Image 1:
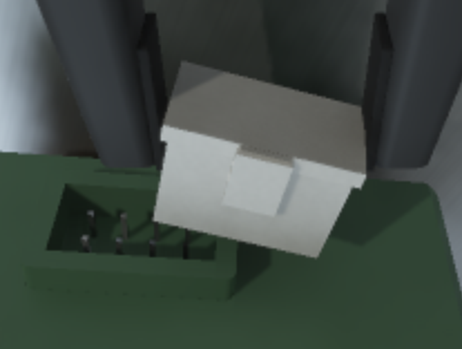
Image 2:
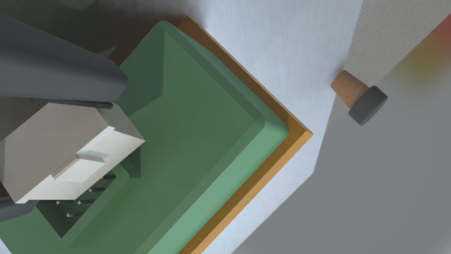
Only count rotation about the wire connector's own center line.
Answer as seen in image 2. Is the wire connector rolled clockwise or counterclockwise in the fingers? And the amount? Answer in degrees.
clockwise, 5 deg

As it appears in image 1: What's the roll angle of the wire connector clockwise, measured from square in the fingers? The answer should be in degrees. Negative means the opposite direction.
5

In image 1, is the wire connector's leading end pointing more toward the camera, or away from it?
away

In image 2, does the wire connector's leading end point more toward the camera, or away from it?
away

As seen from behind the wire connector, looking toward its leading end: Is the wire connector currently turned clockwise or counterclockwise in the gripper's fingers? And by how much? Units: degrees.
clockwise, 5 deg

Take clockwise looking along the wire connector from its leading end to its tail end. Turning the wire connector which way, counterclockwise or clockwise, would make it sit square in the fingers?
clockwise
